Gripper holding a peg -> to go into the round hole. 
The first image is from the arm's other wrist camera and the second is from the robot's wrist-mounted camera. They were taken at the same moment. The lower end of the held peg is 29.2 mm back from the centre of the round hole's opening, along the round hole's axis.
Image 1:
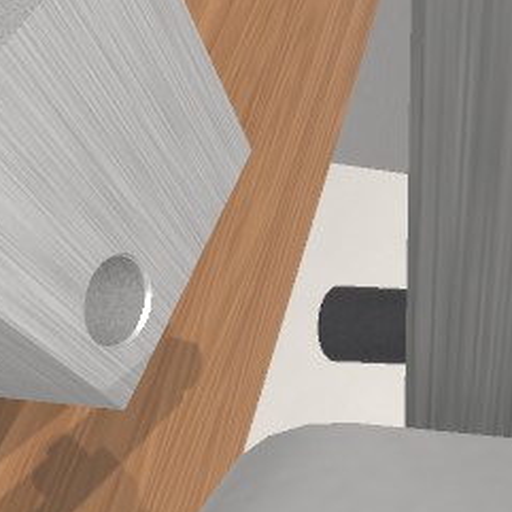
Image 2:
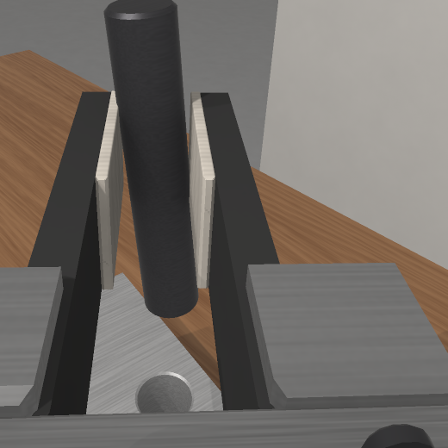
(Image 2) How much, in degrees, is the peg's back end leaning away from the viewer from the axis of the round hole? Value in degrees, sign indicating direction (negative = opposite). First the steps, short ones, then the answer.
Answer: If it were straight, the peg would be seen about 45° from end-on
It's seen about 44° from end-on
Its back end leans 45 - 44 = 1° toward the viewer, so its tip points away from the viewer
=> -1

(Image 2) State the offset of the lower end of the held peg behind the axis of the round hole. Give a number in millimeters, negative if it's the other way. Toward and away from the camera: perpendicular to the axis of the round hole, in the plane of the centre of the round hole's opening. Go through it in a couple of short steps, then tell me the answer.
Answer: Image 2: tip at (171, 299), round hole at (164, 396)
Image 1: tip at (331, 323), round hole at (120, 301)
Let g be the gap along the axis, d the offset away from image 2's camera, and s the offset to the right in image 2
s ≈ 1.2 mm
In image 2 it looks 19.9 mm out along the axis: 0.58 g + 0.81 d - 0.01 s = 19.9
In image 1 it looks 26.7 mm out along the axis: 0.85 g + 0.46 d + 0.26 s = 26.7
Solving: g = 29.0 mm, d = 3.8 mm
=> 3.8

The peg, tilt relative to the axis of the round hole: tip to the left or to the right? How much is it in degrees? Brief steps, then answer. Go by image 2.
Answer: Tip at (171, 299)
50 mm back along its center line: (150, 98)
If it were straight, that would be at (176, 96)
The difference has a component of 25.9 px to the left
At about 5.52 px/mm, that's 25.9 / 5.52 = 4.7 mm
Its back end leans asin(4.7 / 50) = 5° that way, so its tip points to the right
=> 5° right
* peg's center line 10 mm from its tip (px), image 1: (395, 326)
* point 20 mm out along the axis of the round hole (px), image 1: (260, 318)
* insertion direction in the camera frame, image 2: [-0.03, 0.88, 0.48]
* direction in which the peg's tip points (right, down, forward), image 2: [0.06, 0.87, 0.49]
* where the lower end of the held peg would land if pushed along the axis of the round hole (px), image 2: (169, 384)
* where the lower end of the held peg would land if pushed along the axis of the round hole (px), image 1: (136, 299)

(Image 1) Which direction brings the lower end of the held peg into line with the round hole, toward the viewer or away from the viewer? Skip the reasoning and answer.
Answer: toward

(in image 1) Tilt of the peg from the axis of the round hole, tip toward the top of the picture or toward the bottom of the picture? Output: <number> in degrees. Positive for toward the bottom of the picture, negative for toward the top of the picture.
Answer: 4

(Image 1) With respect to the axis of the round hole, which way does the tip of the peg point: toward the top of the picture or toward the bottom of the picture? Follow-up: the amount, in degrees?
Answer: 4° down
